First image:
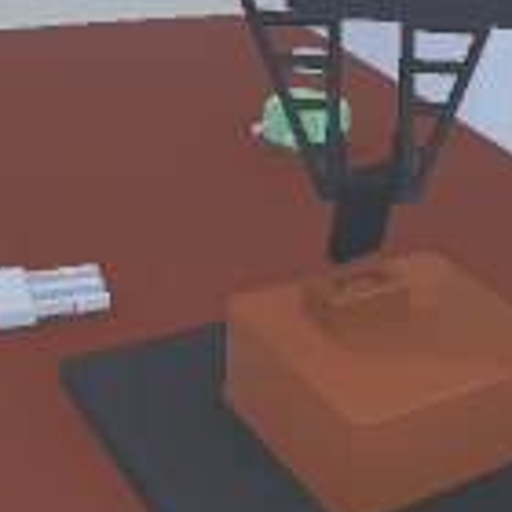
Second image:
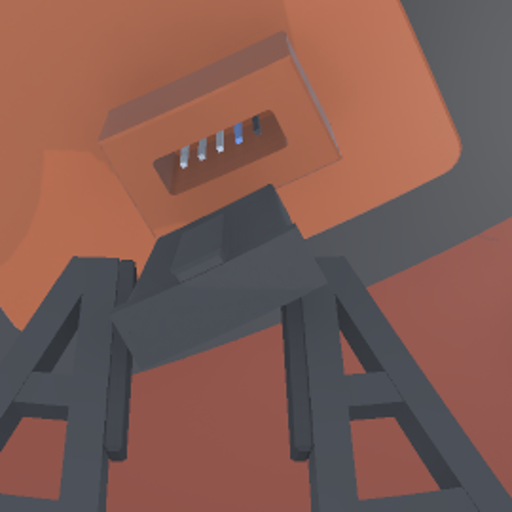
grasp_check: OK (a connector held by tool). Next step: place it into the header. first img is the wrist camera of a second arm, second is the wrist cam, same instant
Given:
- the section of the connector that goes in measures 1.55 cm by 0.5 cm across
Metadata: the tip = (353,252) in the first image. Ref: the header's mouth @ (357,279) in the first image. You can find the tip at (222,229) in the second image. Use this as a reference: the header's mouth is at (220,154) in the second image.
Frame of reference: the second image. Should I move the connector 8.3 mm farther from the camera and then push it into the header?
Not yet. That move goes the wrong way. Tilt the connector's back end 19° farther from the camera, pivoting on its tip. Shift the connector 8.3 mm closer to the camera. Then push it straight in.
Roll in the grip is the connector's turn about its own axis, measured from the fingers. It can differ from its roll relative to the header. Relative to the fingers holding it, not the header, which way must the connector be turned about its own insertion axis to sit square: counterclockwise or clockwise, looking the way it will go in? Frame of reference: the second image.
Clockwise
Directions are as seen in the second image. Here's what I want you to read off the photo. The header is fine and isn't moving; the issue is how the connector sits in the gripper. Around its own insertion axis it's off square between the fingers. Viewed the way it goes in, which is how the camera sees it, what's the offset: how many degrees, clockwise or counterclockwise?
27 degrees counterclockwise
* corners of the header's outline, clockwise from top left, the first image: (327,280), (375,269), (387,277), (338,289)
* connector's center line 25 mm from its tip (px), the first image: (368,185)
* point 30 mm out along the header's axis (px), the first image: (369,177)
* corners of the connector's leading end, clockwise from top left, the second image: (155,239), (271,182), (290,217), (174,274)
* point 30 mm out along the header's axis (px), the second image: (219,301)
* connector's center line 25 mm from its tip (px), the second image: (218,286)
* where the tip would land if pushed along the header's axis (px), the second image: (222,213)
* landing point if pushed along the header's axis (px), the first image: (352,264)
